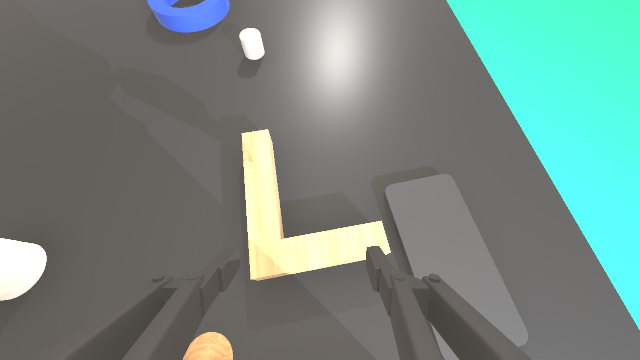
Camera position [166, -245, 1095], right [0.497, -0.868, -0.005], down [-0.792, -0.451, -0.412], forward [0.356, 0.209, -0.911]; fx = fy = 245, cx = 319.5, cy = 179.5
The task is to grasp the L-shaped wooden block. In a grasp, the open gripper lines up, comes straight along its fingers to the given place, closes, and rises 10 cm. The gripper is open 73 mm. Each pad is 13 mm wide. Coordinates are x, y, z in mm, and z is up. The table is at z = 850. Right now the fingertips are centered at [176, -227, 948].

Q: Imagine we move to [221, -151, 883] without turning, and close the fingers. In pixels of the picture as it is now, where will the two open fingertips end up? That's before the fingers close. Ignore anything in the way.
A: [225, 180] and [302, 180]

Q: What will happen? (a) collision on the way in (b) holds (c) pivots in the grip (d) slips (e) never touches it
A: e
